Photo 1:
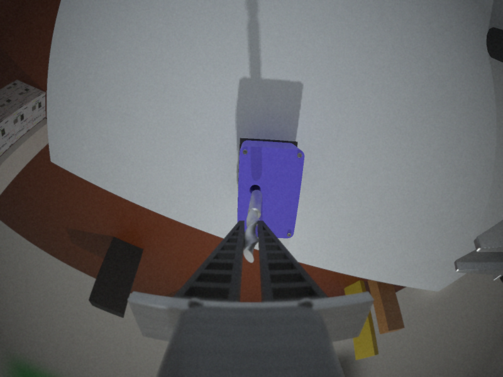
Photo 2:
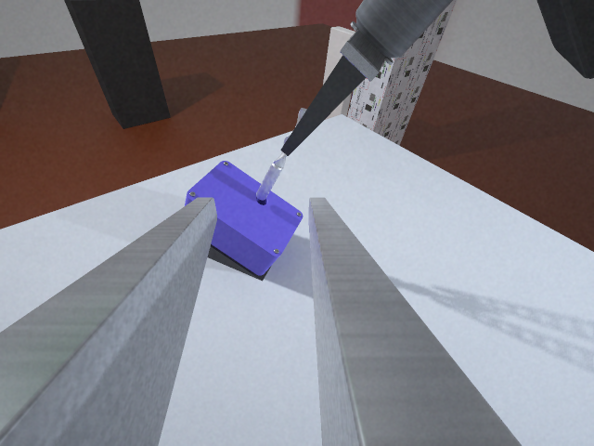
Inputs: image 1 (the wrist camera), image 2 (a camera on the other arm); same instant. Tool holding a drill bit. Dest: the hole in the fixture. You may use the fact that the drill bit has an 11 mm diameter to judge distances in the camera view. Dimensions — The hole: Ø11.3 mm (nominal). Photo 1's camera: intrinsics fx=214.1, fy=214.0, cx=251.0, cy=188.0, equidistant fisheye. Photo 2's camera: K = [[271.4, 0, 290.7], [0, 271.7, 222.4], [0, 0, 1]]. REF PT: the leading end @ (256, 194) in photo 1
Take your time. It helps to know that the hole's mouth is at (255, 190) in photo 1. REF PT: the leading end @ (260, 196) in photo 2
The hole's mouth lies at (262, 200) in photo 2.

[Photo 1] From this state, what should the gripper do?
Swing the drill bit's tail end 4° to the right, pivoting on its leading end. Shift the drill bit 1.3 mm to the left and 3.1 mm toward the viewer. Then push it straight in.
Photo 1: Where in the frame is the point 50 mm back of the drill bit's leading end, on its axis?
(253, 217)
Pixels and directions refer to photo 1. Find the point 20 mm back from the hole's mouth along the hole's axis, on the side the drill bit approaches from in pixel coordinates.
(255, 197)
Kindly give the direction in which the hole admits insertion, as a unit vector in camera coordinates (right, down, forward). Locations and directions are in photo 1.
[0.00, -0.34, 0.94]
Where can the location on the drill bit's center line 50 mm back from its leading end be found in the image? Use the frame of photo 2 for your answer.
(280, 160)
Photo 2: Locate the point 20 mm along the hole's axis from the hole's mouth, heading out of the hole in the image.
(269, 188)
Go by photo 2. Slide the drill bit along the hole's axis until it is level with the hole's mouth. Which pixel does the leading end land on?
(259, 199)
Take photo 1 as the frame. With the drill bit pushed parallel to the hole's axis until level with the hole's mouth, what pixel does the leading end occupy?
(256, 192)
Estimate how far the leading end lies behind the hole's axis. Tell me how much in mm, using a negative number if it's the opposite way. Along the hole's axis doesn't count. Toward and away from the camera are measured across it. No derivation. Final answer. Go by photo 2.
-1.3
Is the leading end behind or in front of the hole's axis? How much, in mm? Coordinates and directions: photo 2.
in front, 1.3 mm
